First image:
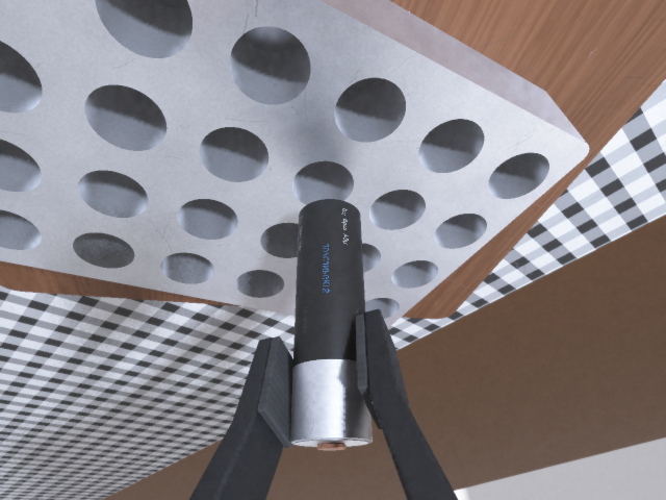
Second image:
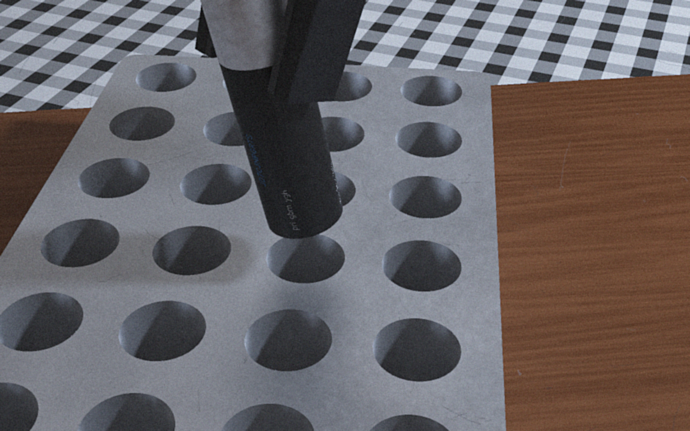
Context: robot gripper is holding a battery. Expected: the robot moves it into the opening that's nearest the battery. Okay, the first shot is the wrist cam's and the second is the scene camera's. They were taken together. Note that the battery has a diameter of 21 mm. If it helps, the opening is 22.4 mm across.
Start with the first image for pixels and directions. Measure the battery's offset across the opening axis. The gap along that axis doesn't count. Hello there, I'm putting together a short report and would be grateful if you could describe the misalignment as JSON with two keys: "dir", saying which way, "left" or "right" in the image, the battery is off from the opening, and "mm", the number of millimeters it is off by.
{"dir": "right", "mm": 1}
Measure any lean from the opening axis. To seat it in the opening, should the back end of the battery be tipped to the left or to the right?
right
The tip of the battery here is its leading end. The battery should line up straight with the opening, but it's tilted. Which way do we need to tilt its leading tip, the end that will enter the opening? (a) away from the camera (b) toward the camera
a
